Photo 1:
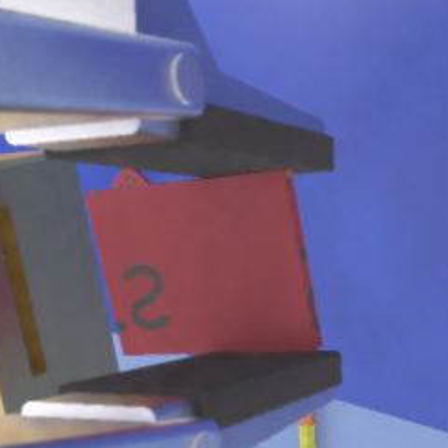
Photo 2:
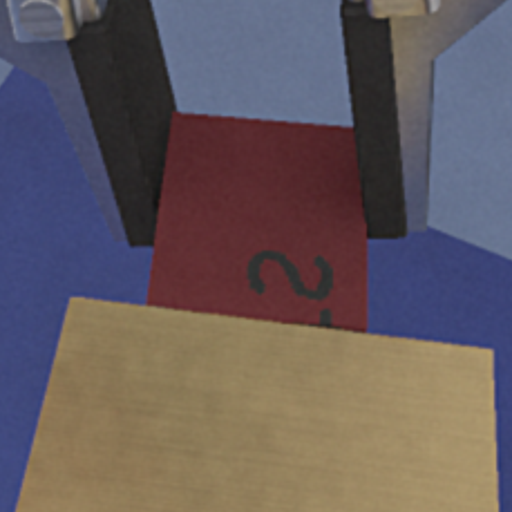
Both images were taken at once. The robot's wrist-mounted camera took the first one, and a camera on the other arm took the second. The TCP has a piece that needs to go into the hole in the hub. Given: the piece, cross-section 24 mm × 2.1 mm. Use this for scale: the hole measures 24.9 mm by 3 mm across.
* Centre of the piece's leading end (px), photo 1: (107, 274)
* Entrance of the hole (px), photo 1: (20, 293)
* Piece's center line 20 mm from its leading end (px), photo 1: (226, 266)
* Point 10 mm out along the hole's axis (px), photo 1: (77, 292)
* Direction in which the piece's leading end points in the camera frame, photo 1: [-0.92, 0.04, 0.38]
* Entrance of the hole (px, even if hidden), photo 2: (259, 370)
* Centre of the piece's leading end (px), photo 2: (255, 324)
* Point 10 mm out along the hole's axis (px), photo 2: (268, 295)
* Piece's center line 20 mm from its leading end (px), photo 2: (264, 193)
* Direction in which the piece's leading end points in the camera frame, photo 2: [-0.08, 0.75, -0.66]
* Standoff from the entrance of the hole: 10.8 mm
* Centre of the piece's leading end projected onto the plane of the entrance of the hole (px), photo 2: (245, 404)
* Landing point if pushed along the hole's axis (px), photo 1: (48, 276)
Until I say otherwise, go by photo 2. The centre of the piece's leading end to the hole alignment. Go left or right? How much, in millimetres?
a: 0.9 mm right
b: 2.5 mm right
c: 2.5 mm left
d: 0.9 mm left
a
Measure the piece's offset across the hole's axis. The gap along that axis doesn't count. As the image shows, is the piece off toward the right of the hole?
No
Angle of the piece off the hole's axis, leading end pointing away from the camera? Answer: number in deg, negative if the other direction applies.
1
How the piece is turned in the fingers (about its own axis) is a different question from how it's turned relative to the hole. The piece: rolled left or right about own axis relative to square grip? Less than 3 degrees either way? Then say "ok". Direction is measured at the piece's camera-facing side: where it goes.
Right
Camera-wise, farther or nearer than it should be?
Farther
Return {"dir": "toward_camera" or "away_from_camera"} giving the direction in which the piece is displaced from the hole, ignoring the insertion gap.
{"dir": "away_from_camera"}
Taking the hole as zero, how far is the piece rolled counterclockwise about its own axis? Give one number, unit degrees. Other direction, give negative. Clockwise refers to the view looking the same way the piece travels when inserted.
0
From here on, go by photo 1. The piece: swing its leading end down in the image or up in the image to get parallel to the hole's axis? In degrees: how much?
2 degrees up
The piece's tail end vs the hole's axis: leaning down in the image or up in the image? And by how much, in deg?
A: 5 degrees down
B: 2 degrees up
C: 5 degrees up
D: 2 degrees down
B
